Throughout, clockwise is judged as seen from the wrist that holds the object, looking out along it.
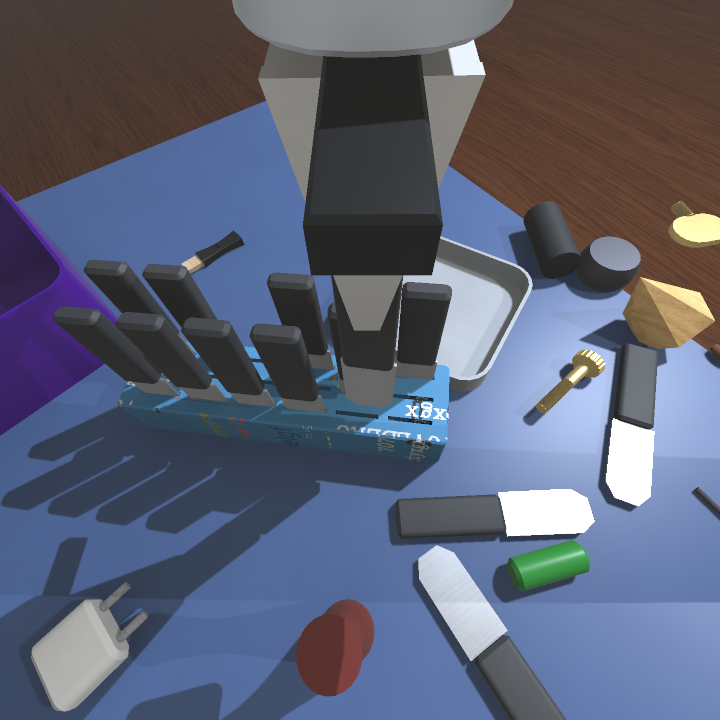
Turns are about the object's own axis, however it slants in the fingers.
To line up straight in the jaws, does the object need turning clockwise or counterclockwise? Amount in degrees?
Counterclockwise, 8°
